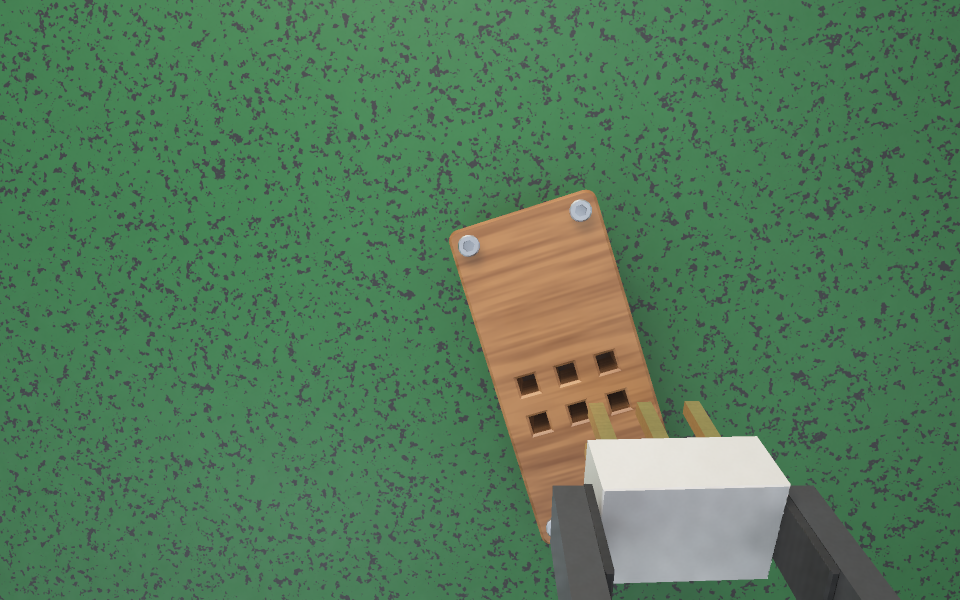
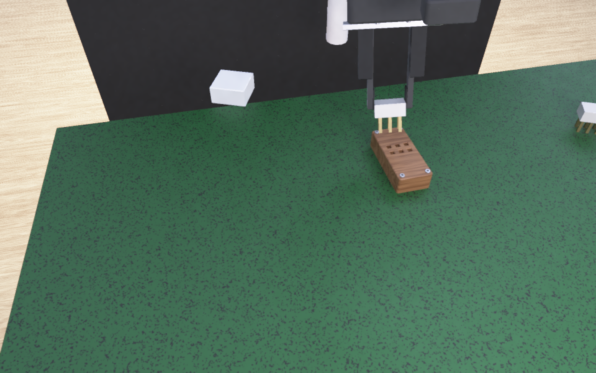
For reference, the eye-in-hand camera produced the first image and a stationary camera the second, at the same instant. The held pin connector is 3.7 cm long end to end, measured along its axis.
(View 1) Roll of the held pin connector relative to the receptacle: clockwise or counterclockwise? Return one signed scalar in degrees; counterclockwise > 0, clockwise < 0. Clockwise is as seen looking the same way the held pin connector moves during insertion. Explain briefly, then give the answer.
Across its leading end, its midline runs from [586, 429] to [694, 426]
Matched to the receptacle, that would run from [587, 443] to [694, 412]
So it's rolled about 18° clockwise
Answer: -18

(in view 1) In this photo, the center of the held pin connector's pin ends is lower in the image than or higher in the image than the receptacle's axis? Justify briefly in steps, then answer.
Leading end at [640, 428], receptacle at [573, 393]
Gap along the axis ≈ 25.9 mm
Pushed straight in, it lands at [627, 403]
Its miss has a component of 8.6 px down in the image
Scale that way ≈ 3.36 px/mm
Offset = 8.6 / 3.36 = 2.6 mm
Answer: lower

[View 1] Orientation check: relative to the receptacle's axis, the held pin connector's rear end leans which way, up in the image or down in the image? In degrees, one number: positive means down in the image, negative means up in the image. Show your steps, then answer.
Leading end at [640, 428]
30 mm back along its center line: [677, 511]
If it were straight, that would be at [662, 468]
The difference has a component of 45.8 px down in the image
At about 4.63 px/mm, that's 45.8 / 4.63 = 9.9 mm
Its rear end leans asin(9.9 / 30) = 19° that way, so its leading end points up in the image
Answer: 19

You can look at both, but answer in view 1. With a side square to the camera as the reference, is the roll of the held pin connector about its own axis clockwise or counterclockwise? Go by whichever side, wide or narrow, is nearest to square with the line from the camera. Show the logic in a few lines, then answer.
Across its leading end, its midline runs from [586, 429] to [694, 426]
Square to the camera, that would run from [590, 448] to [692, 407]
So it's rolled about 25° clockwise
Answer: clockwise

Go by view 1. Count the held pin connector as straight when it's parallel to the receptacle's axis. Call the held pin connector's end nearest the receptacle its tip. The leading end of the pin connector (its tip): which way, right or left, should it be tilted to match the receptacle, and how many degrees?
Right, 7°

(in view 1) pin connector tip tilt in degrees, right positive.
-7
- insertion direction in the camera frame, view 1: [0.09, -0.09, 0.99]
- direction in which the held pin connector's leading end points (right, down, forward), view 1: [-0.04, -0.41, 0.91]
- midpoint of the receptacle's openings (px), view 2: [399, 148]
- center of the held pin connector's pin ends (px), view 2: [389, 130]
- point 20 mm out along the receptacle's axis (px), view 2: [401, 135]
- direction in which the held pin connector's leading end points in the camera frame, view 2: [0.10, 0.90, 0.42]
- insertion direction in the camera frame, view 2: [0.00, 0.71, 0.70]
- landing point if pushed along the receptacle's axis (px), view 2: [387, 146]

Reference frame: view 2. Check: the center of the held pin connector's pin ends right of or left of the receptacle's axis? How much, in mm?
left, 15.8 mm

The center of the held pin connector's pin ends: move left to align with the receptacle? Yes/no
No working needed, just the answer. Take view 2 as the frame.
no
